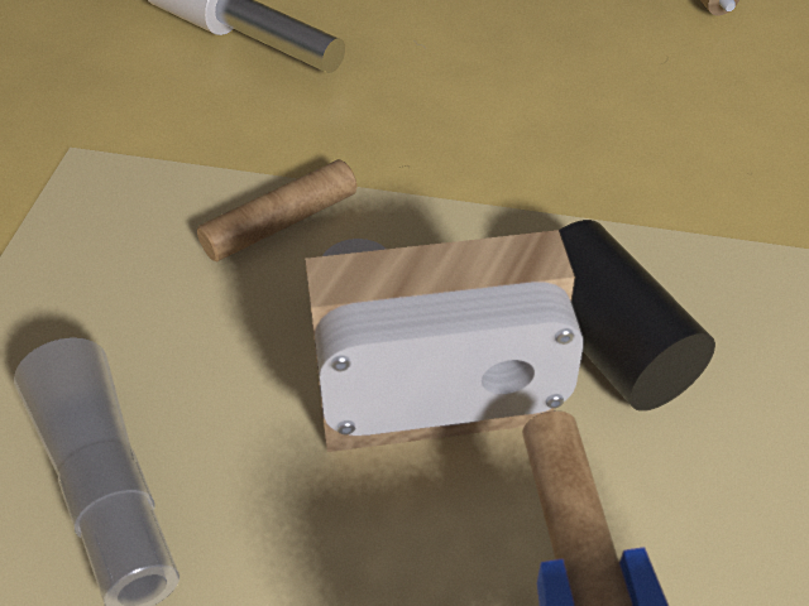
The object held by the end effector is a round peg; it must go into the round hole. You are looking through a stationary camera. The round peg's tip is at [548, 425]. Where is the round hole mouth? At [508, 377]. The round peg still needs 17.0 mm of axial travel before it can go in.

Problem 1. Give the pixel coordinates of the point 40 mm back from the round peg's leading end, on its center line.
[589, 567]

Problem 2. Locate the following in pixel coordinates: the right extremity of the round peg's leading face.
[571, 419]

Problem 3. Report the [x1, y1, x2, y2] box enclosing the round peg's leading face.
[524, 410, 571, 439]

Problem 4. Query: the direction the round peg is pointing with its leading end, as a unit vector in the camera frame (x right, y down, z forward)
[-0.15, -0.74, 0.66]

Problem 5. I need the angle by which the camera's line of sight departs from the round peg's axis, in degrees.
56°

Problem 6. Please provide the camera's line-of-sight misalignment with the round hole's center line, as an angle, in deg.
54°

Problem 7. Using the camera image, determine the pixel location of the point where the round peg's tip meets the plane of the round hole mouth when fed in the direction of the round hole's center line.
[533, 372]

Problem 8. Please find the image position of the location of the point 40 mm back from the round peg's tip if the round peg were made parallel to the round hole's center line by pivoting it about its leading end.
[589, 567]

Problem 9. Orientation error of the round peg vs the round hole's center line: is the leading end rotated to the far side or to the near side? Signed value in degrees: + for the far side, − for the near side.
0
